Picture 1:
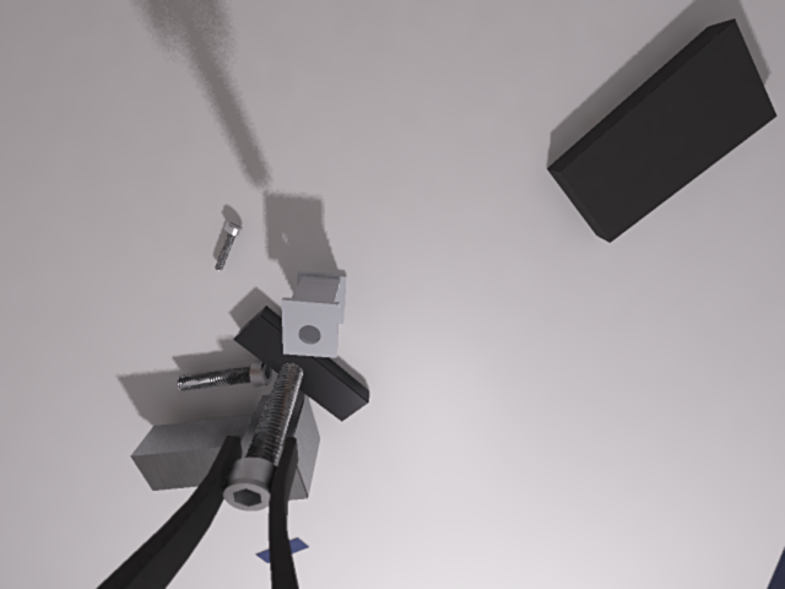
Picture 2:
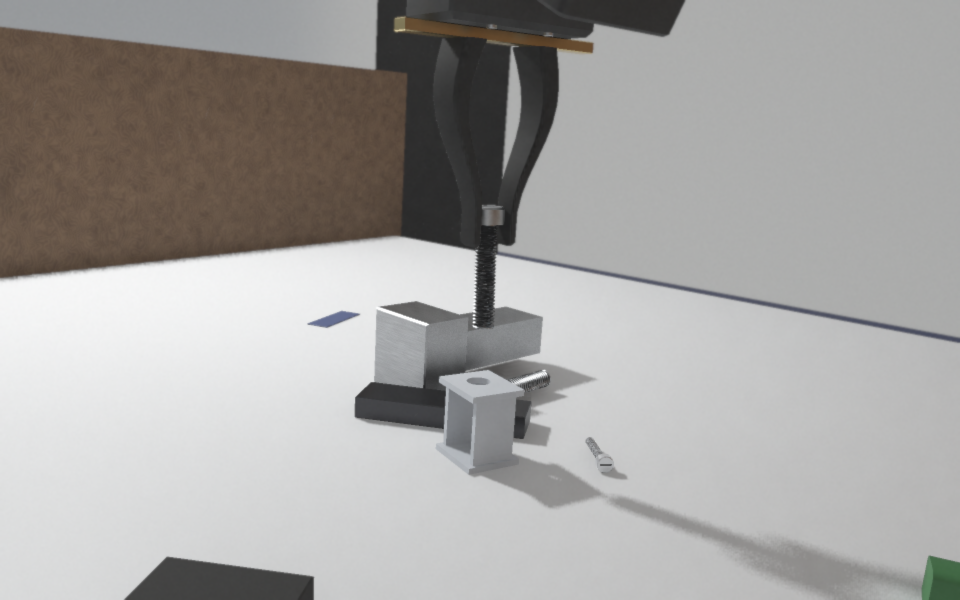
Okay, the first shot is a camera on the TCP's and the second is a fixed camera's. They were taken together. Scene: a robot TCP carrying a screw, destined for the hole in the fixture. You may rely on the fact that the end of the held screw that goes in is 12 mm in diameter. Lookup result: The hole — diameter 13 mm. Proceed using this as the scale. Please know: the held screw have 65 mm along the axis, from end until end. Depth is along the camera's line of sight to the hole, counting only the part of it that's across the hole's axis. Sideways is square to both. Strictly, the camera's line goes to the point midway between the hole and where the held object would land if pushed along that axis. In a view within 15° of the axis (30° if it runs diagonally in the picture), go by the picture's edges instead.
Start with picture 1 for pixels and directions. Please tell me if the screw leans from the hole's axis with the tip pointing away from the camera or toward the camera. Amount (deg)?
Toward, 2.7°
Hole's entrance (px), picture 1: (309, 334)
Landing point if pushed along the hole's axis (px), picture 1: (303, 340)

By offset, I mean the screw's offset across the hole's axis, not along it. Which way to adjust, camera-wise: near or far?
Near.

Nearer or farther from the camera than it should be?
farther
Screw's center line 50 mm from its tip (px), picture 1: (260, 460)
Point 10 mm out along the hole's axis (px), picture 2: (479, 363)
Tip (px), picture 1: (291, 372)
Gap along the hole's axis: 0.0287 m
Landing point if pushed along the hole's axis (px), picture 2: (480, 378)
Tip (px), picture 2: (483, 327)
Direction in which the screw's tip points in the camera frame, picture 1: [-0.01, -0.48, 0.88]
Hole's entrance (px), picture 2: (478, 381)
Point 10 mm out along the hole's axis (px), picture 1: (306, 344)

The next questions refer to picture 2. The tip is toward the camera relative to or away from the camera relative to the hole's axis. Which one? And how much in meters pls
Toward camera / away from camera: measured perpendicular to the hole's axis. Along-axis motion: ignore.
Away, 0.0054 m

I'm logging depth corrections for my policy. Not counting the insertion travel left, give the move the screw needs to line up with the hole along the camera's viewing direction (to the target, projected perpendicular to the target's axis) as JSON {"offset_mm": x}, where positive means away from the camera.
{"offset_mm": -5.4}
